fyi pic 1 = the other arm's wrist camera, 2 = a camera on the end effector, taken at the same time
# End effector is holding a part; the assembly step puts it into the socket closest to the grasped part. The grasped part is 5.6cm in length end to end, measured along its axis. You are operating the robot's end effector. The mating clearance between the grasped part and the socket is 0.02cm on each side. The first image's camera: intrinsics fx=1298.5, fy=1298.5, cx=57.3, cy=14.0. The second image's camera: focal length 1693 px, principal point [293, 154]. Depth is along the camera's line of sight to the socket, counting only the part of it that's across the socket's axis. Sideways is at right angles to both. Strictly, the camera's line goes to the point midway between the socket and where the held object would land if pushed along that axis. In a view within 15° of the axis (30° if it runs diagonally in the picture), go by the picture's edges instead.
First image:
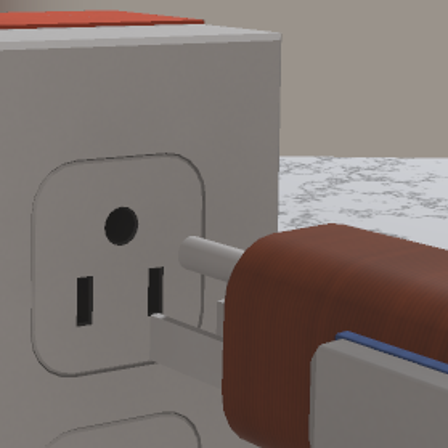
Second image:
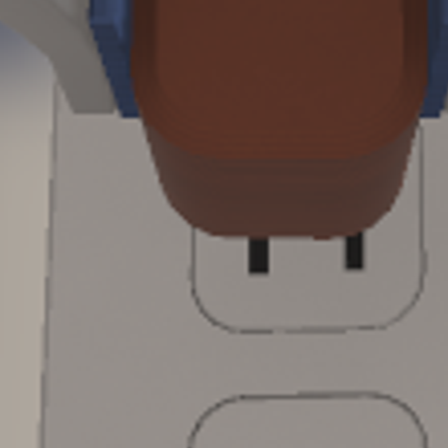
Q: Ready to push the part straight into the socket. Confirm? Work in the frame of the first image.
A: No. Tilt the part's tail end 4° down in the image and 9° towards the camera, pivoting on its tip. Then push it straight in.
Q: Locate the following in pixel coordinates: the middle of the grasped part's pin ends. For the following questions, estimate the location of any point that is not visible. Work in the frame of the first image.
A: [187, 292]
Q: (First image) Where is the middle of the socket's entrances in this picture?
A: [121, 263]
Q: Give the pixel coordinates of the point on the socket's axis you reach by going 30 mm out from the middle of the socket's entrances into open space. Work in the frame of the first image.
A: [234, 314]
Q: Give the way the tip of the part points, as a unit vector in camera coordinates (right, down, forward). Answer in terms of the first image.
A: [-0.60, -0.06, 0.80]
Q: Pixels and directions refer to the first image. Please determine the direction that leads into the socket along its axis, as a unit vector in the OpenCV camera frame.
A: [-0.46, -0.06, 0.88]
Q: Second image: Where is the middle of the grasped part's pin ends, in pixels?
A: [283, 169]
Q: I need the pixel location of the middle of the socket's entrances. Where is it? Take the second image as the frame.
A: [306, 206]
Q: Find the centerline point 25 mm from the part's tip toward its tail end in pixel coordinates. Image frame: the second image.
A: [281, 109]
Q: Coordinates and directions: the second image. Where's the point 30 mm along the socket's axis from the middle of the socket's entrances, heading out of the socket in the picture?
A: [266, 143]
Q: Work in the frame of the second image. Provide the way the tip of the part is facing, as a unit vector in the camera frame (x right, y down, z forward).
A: [0.00, 0.27, 0.96]
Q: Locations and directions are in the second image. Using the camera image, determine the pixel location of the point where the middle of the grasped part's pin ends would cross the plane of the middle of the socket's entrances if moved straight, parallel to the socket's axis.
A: [306, 206]
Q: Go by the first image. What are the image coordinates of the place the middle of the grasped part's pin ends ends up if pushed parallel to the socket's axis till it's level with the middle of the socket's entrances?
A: [121, 263]
